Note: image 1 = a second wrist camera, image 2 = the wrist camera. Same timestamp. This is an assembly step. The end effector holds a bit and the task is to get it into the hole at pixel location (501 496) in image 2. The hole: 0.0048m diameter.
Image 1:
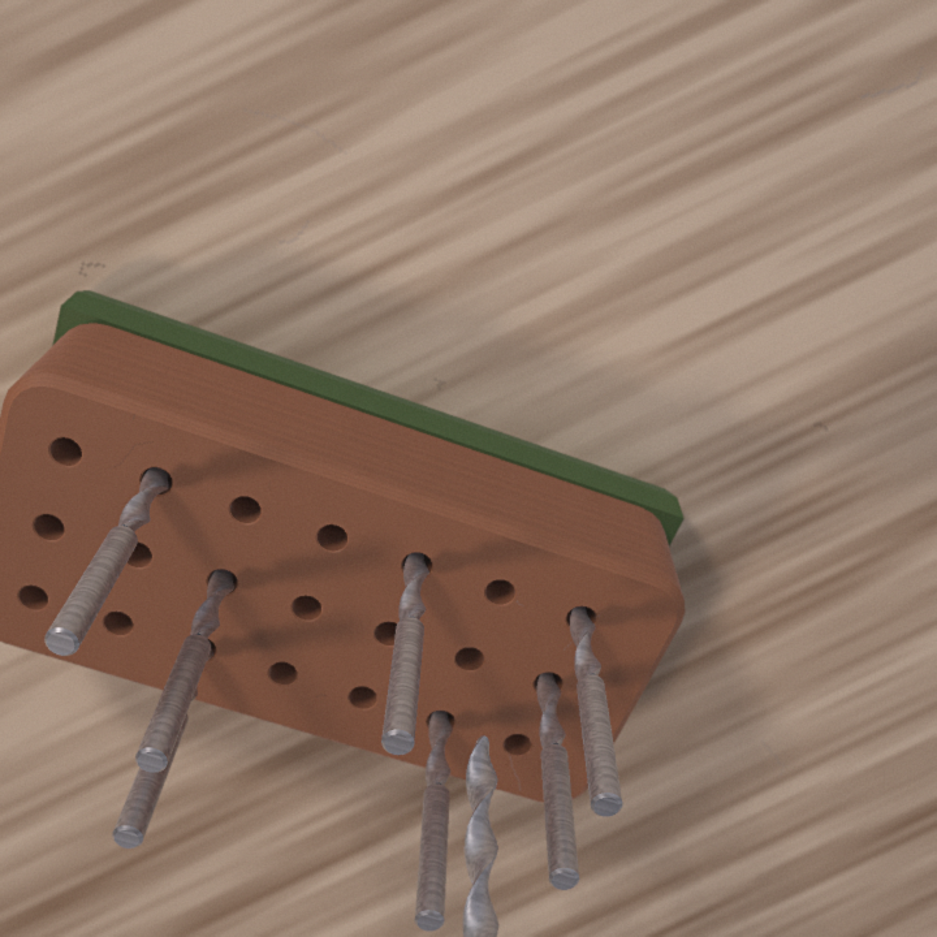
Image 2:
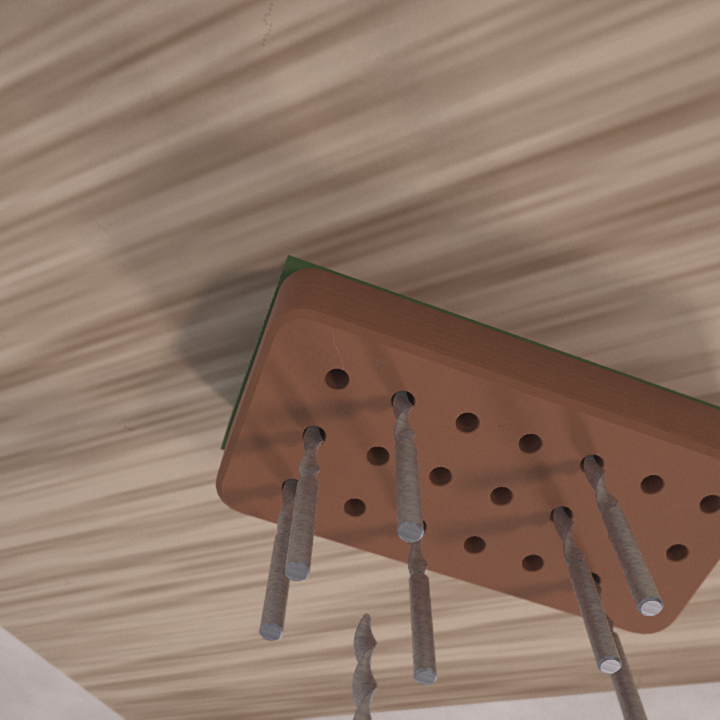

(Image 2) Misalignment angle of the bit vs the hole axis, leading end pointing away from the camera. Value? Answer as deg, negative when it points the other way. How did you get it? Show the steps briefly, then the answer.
Leading end at (365, 622)
20 mm back along its center line: (364, 704)
If it were straight, that would be at (364, 716)
The difference has a component of 11.1 px toward the camera
At about 4.58 px/mm, that's 11.1 / 4.58 = 2.4 mm
Its tail end leans asin(2.4 / 20) = 7° that way, so its leading end points away from the camera
So: 7
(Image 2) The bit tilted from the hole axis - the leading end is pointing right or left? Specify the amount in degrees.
left, 1°
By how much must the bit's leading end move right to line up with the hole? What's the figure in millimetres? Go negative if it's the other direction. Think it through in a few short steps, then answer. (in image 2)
Leading end at (365, 622), hole at (501, 496)
Gap along the axis ≈ 34.9 mm
Pushed straight in, it lands at (367, 503)
Its miss has a component of 134.2 px left
Scale that way ≈ 4.7 px/mm
Offset = 134.2 / 4.7 = 28.6 mm
So: 28.6
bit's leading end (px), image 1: (482, 746)
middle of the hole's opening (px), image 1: (306, 608)
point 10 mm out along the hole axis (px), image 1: (297, 645)
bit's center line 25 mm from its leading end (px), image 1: (480, 917)
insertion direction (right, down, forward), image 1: [0.02, -0.45, 0.89]
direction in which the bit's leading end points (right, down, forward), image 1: [0.02, -0.56, 0.83]
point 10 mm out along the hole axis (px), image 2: (508, 526)
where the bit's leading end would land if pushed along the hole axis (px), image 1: (483, 598)
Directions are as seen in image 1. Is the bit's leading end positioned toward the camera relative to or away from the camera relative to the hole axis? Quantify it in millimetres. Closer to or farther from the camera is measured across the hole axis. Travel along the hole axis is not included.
toward, 6.4 mm
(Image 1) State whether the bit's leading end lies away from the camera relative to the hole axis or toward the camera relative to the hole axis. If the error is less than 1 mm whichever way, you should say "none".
toward
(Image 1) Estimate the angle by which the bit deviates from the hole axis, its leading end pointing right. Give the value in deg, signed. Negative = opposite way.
-1
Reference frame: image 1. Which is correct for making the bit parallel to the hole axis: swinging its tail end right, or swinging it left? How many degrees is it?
left, 1°
